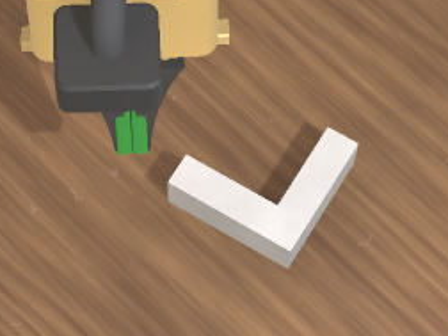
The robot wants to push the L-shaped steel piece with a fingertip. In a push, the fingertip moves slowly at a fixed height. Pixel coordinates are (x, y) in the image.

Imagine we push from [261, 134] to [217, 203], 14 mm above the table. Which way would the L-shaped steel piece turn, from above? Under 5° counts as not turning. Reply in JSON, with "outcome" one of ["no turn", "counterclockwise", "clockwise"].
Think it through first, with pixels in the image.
In the image, it goes mostly down.
The center of mass is at [270, 200].
The push's line passes left of the center of mass.
Pushing down, left of the center of mass, turns it counterclockwise.
Answer: {"outcome": "counterclockwise"}
